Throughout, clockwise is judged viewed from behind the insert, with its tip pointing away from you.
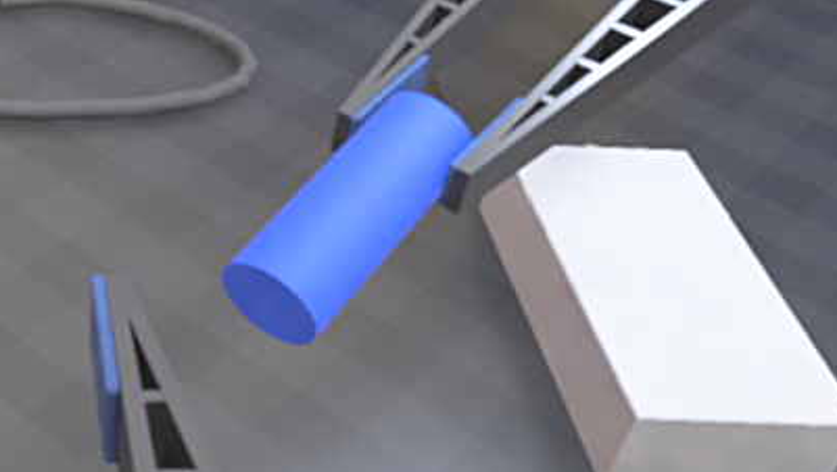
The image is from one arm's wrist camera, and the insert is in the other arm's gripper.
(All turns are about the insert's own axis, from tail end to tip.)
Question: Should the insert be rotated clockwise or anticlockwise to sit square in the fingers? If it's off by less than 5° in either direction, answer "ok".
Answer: Clockwise

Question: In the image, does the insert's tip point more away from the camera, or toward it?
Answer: Toward
